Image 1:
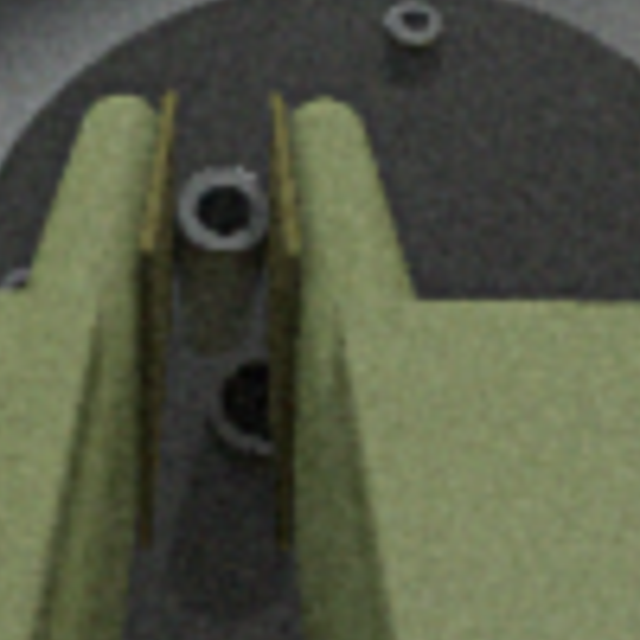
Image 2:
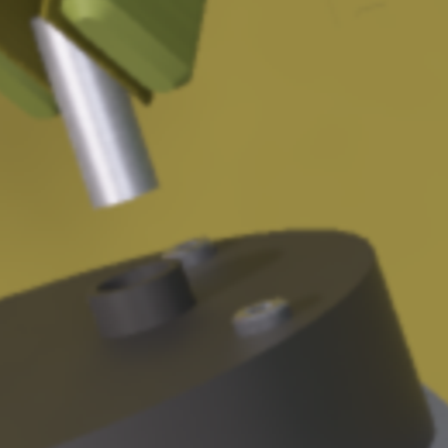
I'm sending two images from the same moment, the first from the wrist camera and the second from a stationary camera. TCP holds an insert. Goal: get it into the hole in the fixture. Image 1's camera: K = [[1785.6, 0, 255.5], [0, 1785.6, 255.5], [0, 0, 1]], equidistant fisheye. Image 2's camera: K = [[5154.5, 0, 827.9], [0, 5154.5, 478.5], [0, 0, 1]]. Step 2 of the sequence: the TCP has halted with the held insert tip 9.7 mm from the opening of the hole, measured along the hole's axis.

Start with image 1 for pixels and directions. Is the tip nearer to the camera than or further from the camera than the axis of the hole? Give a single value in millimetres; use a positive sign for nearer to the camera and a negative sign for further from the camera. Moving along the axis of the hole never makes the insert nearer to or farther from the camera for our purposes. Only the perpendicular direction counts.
-3.1

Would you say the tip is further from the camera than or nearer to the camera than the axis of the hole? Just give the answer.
Further

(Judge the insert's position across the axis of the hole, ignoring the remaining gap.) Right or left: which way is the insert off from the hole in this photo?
It's off to the left.

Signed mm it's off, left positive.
5.3 mm

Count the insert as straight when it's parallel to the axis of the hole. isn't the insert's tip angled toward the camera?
no

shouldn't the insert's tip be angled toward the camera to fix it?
yes

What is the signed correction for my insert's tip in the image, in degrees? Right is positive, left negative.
3°

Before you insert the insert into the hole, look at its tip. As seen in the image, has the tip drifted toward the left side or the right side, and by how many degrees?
The left side, 3 degrees

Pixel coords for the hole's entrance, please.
(265, 399)

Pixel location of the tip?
(210, 317)

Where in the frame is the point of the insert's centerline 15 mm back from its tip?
(219, 245)

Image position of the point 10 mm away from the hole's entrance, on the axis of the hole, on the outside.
(269, 349)

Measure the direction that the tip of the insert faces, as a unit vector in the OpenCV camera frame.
[-0.07, 0.42, 0.90]

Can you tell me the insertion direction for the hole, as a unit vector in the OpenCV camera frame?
[-0.03, 0.52, 0.86]

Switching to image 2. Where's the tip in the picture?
(126, 197)

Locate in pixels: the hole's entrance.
(133, 276)

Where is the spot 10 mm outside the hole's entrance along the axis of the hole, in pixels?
(102, 193)

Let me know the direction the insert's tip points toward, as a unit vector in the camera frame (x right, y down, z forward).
[0.30, 0.94, 0.16]

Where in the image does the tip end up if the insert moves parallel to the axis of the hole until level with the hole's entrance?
(156, 279)

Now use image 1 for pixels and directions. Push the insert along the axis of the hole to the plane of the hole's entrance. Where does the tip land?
(210, 367)
